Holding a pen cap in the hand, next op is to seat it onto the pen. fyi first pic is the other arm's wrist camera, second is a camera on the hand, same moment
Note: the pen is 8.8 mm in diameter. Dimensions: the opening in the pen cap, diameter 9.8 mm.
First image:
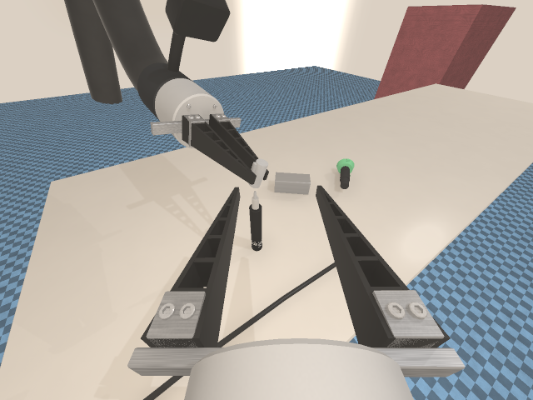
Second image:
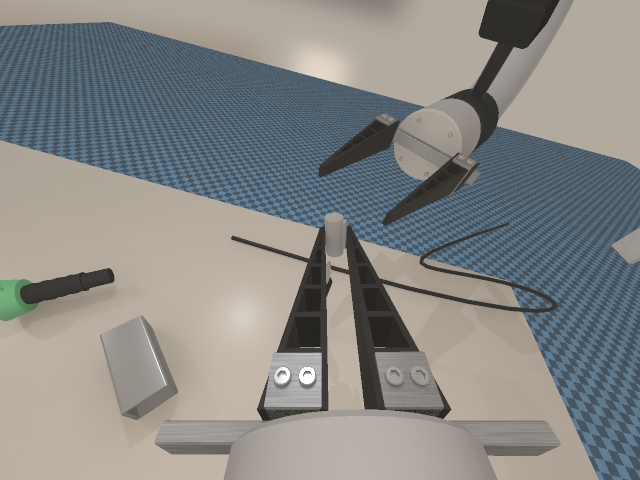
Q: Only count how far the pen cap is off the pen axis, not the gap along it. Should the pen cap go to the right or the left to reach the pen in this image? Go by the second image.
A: The left

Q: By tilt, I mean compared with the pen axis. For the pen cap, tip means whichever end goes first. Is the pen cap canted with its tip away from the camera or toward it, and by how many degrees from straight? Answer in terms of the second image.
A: Tip toward the camera, 7°

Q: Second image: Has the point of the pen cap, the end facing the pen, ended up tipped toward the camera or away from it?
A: Toward the camera

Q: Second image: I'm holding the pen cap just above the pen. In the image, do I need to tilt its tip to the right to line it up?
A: No

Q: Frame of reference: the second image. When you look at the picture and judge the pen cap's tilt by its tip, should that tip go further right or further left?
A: The tip should go further left.
